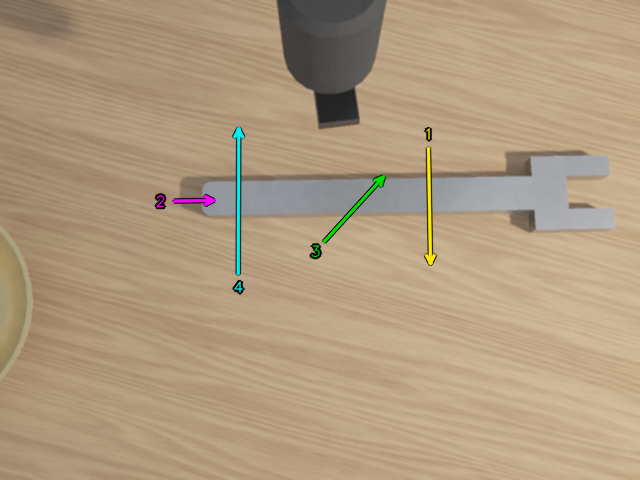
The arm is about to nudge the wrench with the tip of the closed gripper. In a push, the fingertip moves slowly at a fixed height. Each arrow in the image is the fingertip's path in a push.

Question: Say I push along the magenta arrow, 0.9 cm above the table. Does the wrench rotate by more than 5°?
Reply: No.

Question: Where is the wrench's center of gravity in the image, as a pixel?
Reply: (424, 197)
